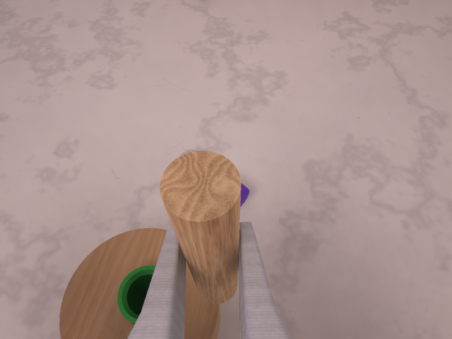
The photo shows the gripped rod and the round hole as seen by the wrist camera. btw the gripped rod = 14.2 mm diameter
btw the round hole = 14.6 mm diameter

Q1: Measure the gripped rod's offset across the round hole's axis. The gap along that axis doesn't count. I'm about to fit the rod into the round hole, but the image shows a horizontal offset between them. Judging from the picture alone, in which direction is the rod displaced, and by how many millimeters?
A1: Right, 25.3 mm.
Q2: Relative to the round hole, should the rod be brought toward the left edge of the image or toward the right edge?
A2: It should be brought toward the left edge.
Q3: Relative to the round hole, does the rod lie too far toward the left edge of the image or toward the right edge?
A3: It lies too far toward the right edge.
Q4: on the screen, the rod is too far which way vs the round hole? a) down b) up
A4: b
